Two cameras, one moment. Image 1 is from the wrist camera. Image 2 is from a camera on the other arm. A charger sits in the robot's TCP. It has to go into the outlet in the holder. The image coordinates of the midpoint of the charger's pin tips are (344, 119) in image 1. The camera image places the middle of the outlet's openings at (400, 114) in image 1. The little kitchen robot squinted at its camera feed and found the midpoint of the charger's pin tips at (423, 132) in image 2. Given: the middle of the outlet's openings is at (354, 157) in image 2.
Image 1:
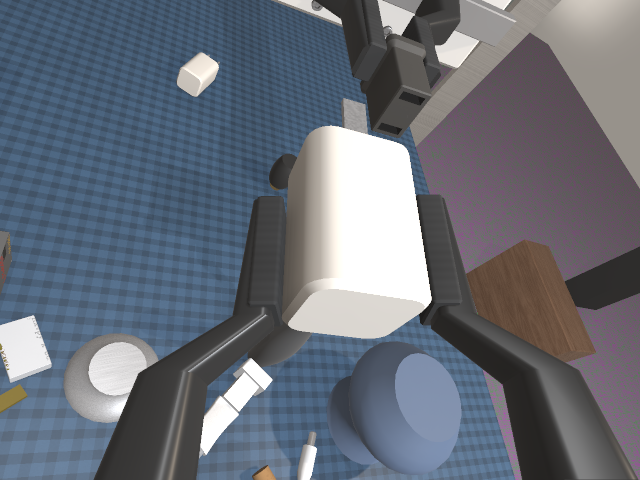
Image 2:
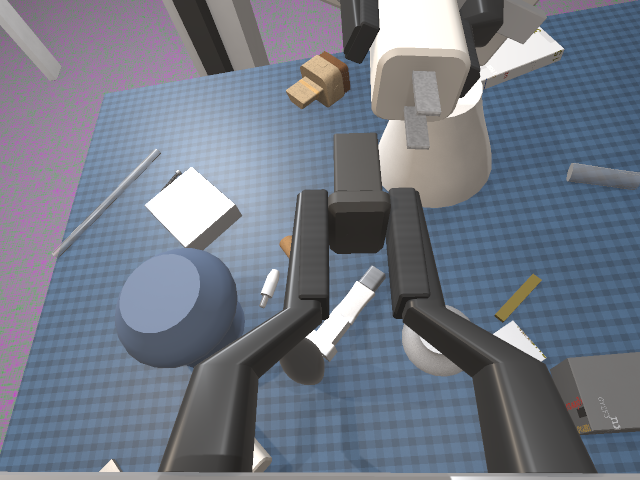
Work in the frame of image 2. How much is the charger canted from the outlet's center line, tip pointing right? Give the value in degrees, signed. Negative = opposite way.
-2
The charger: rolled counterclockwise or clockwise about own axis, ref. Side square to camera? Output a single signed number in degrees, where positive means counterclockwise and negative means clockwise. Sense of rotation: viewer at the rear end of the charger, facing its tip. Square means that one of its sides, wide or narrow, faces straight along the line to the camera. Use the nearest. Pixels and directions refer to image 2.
17
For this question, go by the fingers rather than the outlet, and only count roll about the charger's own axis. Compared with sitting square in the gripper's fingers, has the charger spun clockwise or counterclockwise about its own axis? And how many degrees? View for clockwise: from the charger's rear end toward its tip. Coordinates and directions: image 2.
Clockwise, 20°
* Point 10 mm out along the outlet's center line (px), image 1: (405, 138)
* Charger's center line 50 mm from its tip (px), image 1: (351, 281)
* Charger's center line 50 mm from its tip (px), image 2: (410, 25)
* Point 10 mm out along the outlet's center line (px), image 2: (352, 130)
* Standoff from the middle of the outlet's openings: 9.2 mm
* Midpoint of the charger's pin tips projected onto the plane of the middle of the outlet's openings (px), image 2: (427, 157)
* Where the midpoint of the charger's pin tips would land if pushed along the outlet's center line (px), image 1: (341, 97)
